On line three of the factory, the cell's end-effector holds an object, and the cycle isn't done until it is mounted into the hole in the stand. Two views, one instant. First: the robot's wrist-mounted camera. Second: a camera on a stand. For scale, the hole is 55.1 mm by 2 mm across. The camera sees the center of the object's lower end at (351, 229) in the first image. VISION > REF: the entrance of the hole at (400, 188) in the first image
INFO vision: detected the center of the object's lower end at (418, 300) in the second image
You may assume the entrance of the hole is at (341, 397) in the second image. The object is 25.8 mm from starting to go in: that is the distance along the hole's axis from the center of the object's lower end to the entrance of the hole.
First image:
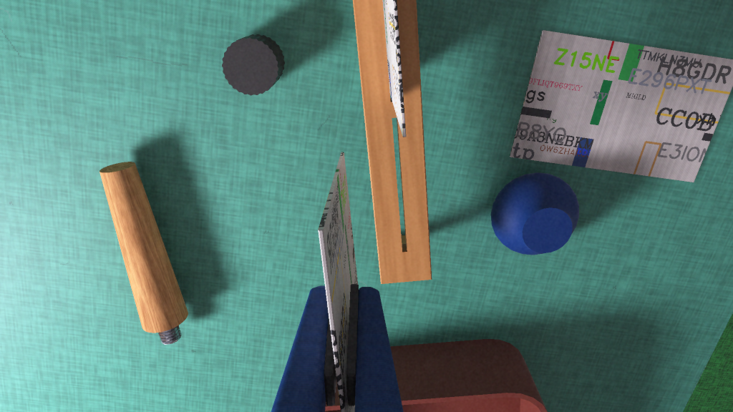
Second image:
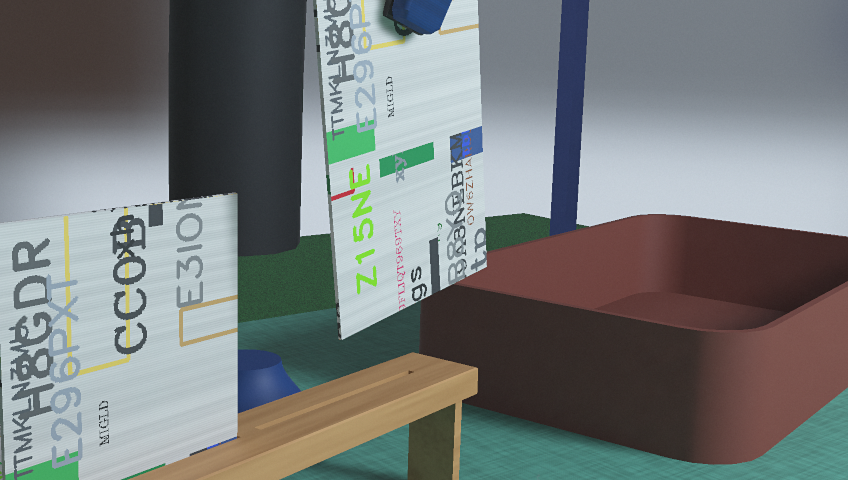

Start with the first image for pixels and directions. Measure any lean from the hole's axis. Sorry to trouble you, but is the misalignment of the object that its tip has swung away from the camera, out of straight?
Yes
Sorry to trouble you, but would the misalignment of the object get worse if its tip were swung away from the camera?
Yes
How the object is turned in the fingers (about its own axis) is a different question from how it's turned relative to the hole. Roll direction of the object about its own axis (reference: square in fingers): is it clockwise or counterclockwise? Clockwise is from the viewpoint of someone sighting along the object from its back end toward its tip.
counterclockwise
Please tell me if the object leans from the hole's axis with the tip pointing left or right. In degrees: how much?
0 degrees
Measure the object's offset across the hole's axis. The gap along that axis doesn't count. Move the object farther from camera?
No
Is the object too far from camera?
Yes
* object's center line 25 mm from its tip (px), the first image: (348, 255)
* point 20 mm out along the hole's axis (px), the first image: (404, 208)
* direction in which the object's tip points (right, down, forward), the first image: [0.00, -0.25, 0.97]
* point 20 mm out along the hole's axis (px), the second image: (342, 314)
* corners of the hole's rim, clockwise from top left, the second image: (255, 427), (407, 370), (413, 372), (262, 429)
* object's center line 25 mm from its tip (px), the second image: (413, 191)
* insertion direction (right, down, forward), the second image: [-0.03, 0.98, 0.18]
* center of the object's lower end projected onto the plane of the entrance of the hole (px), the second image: (415, 411)
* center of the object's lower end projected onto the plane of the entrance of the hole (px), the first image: (352, 201)
